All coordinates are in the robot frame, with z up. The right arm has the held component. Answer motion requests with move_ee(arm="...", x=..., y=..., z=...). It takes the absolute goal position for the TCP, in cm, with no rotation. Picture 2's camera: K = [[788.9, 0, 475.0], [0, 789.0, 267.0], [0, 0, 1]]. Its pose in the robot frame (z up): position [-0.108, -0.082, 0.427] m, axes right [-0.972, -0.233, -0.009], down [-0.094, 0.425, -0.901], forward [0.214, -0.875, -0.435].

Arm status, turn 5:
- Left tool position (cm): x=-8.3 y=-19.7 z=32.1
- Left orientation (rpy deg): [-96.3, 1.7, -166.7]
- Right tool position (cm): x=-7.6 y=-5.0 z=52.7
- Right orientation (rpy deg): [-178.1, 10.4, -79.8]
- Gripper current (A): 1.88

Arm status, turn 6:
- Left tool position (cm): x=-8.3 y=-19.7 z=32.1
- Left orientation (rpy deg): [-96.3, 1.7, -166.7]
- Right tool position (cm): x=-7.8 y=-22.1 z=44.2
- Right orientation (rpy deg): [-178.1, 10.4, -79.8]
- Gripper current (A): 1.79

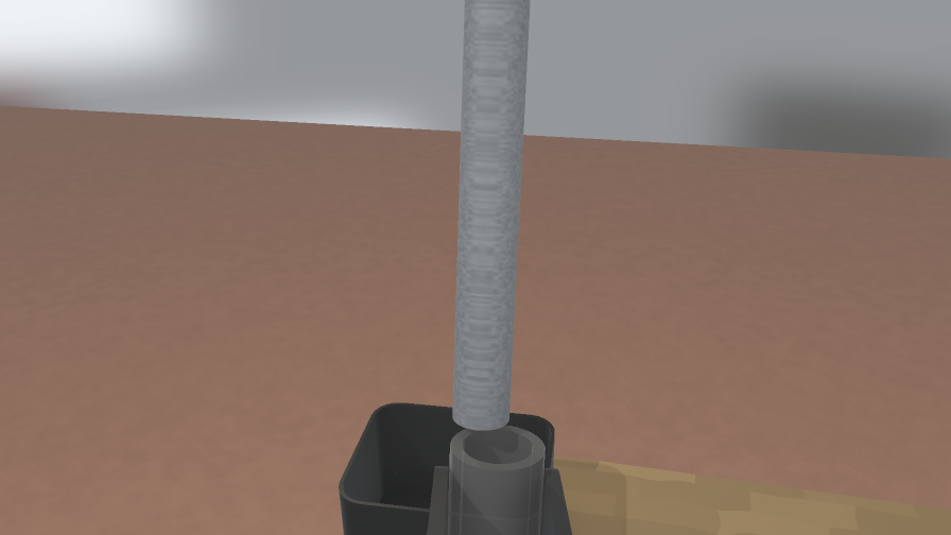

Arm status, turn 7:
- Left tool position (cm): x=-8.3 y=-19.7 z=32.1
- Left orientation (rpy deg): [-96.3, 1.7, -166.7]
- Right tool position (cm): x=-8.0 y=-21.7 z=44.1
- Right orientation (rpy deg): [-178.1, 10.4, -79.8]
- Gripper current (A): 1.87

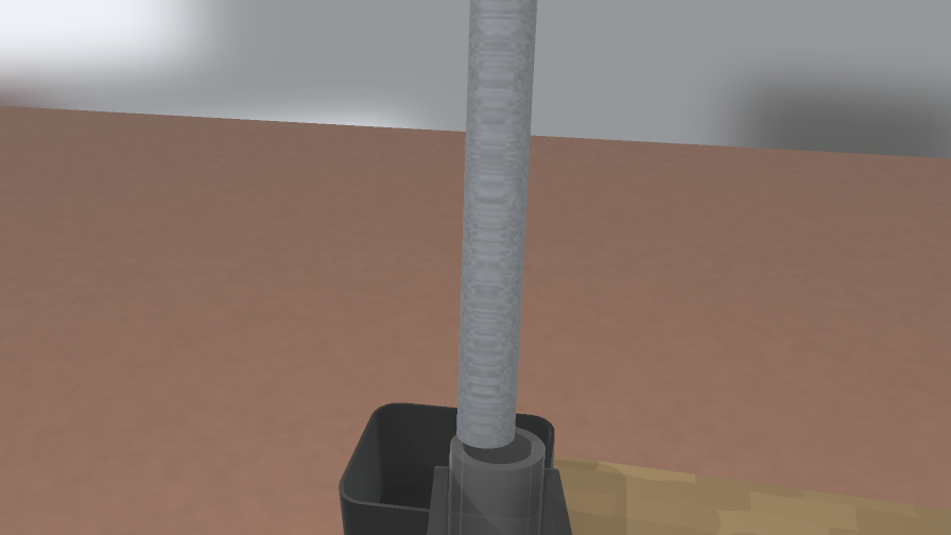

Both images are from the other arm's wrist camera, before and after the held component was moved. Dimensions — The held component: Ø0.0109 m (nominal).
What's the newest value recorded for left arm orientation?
[-96.3, 1.7, -166.7]
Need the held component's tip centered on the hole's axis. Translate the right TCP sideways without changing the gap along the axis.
move_ee(arm="right", x=-8.3, y=-21.4, z=44.1)
